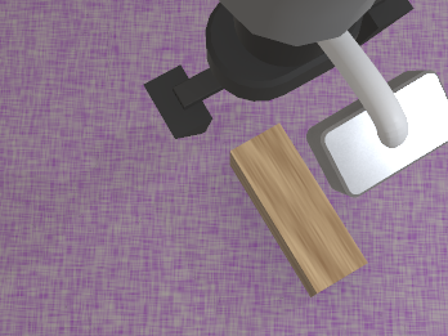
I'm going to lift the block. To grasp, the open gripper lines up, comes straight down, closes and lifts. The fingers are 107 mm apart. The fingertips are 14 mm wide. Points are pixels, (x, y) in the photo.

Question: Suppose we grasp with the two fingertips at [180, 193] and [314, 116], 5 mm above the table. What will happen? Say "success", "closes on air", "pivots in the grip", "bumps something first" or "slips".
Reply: success
